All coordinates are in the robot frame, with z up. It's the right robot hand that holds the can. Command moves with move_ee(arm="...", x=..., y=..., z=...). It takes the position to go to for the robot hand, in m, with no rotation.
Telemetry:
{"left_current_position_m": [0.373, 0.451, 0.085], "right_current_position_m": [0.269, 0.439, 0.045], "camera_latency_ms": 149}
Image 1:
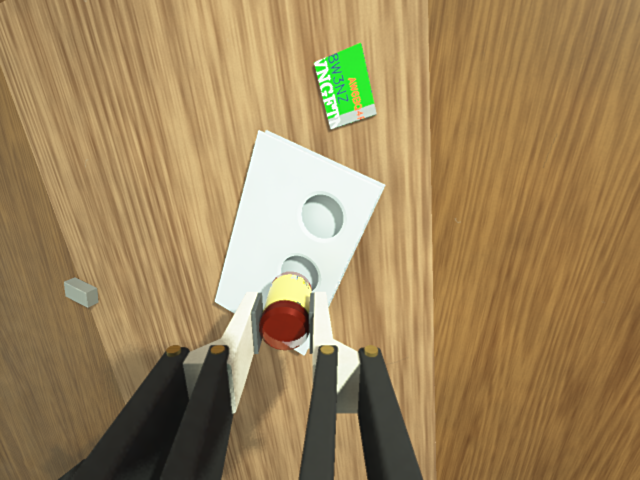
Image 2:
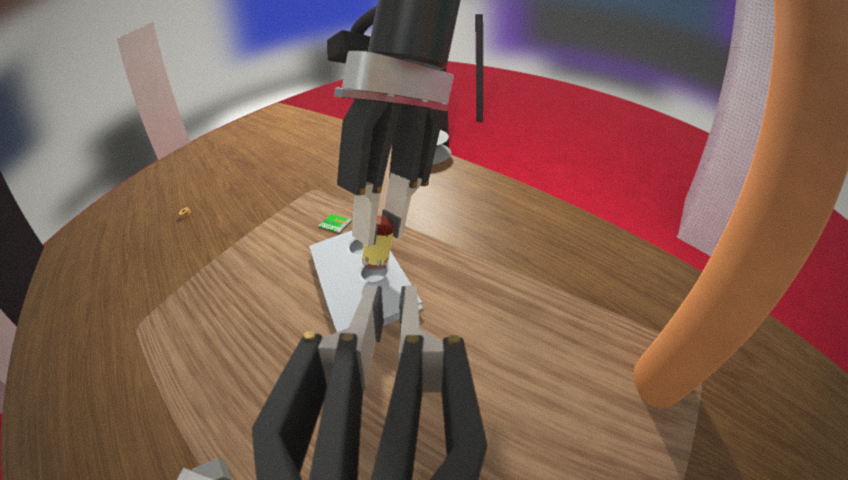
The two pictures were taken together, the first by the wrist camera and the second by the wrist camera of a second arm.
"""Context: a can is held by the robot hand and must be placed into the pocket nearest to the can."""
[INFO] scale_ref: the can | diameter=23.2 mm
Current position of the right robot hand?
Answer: [0.269, 0.439, 0.045]
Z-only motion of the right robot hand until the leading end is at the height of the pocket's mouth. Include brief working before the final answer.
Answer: Now at [0.269, 0.439, 0.045]
Move by [0.000, 0.000, -0.011]
x: 0.269 + 0.000 = 0.269
y: 0.439 + 0.000 = 0.439
z: 0.045 - 0.011 = 0.034
So: move_ee(arm="right", x=0.269, y=0.439, z=0.034)
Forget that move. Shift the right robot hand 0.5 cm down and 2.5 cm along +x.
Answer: move_ee(arm="right", x=0.294, y=0.439, z=0.040)
